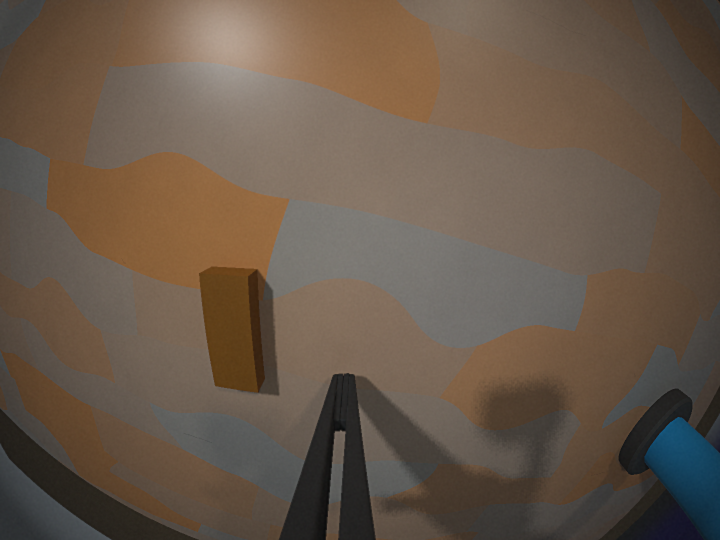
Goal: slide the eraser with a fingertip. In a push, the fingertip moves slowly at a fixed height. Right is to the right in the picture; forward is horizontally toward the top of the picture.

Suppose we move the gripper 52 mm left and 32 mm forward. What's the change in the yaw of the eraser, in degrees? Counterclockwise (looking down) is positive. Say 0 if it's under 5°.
28

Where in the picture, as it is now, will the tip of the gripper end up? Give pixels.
(224, 310)

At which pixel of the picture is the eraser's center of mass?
(233, 331)

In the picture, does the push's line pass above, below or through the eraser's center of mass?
Above it

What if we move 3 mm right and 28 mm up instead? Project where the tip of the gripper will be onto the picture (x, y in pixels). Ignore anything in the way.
(348, 419)

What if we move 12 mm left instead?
(318, 377)
